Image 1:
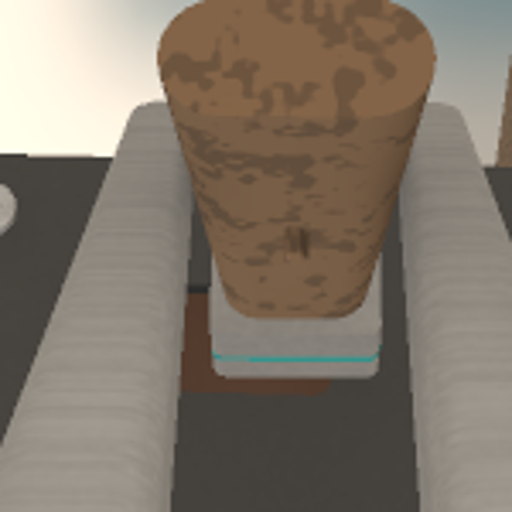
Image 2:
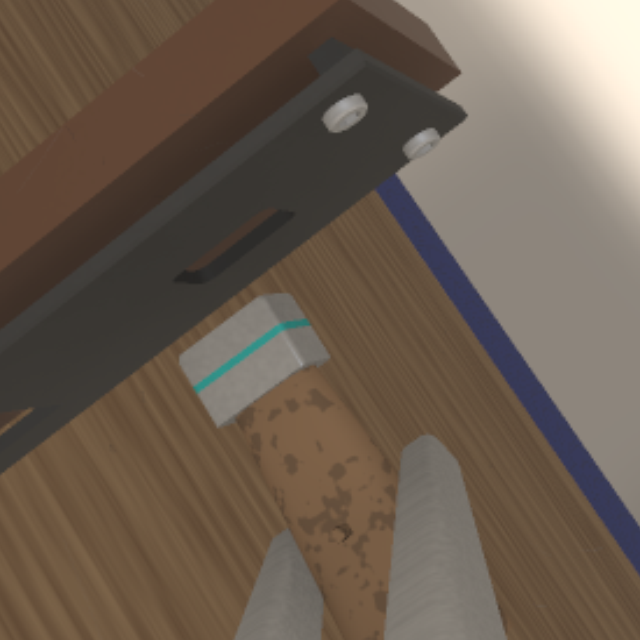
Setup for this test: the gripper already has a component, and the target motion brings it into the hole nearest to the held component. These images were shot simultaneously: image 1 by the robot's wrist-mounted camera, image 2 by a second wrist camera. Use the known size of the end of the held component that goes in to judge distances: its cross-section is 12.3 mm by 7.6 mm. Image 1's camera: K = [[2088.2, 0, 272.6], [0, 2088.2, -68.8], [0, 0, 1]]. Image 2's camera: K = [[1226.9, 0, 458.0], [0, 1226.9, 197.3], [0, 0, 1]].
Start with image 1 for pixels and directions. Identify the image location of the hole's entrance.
(247, 339)
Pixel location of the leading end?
(295, 332)
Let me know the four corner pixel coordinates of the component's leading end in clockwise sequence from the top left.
(219, 287), (371, 288), (373, 377), (217, 376)
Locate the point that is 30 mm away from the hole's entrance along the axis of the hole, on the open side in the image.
(232, 179)
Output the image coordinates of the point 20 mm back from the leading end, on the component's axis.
(295, 216)
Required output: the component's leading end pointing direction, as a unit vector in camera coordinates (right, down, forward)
[0.01, 0.55, 0.83]
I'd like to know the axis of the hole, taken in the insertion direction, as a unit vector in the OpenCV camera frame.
[0.02, 0.53, 0.85]
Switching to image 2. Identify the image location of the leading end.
(233, 324)
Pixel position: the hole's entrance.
(235, 247)
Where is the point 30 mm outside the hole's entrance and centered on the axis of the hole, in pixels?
(382, 481)
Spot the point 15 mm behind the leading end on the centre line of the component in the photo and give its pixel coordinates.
(307, 443)
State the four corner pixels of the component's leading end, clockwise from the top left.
(176, 357), (260, 295), (288, 292), (208, 351)
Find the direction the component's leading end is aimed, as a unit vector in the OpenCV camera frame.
[-0.55, -0.81, 0.19]
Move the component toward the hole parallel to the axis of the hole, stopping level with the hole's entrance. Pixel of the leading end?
(198, 268)
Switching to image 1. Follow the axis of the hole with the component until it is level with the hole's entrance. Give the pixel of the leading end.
(296, 366)
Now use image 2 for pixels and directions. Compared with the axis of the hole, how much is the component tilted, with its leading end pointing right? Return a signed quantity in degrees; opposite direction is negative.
0
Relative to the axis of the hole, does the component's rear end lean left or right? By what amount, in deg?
0°
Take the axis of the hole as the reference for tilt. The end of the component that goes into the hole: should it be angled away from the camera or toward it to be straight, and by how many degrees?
Away from the camera, 2°
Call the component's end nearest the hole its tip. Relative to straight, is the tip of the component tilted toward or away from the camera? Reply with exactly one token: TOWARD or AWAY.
TOWARD
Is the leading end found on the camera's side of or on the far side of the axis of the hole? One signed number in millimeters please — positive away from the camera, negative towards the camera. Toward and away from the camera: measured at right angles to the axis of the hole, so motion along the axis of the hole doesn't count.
0
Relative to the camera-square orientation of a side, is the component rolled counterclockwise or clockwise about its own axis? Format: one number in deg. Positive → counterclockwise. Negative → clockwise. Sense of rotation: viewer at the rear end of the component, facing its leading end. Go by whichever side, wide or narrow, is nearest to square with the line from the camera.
24
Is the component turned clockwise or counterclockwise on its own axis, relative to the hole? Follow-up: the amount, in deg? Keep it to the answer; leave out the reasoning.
2° counterclockwise
